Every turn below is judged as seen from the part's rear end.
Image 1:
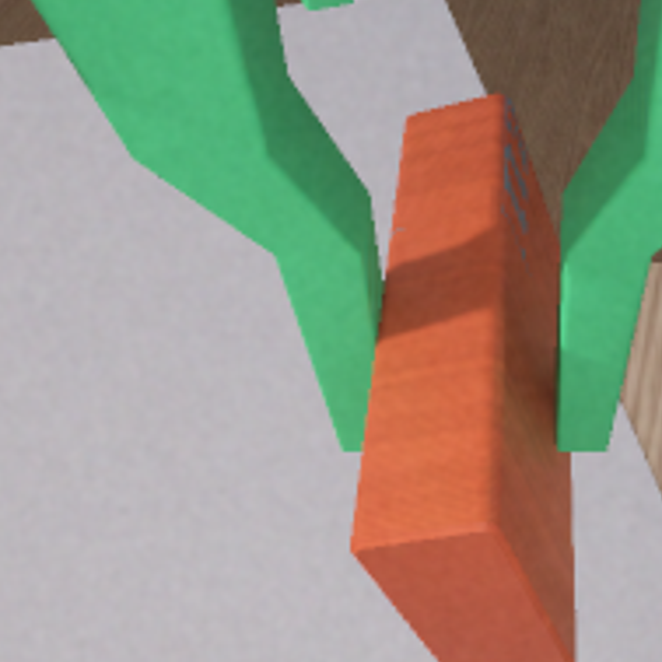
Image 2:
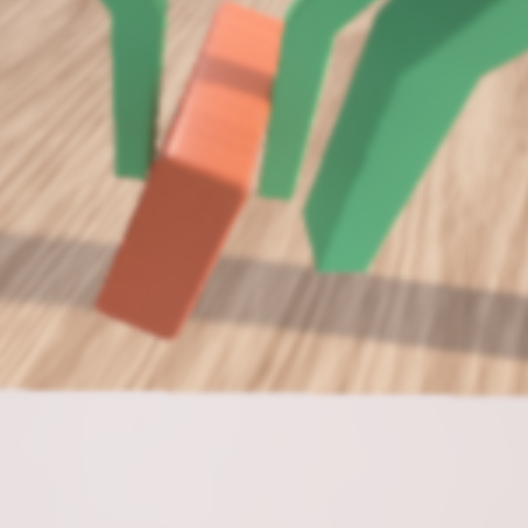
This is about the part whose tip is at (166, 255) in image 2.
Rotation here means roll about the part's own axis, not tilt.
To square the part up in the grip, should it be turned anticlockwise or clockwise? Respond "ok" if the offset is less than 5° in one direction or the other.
clockwise
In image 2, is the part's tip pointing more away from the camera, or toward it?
toward
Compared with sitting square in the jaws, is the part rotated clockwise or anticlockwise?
anticlockwise
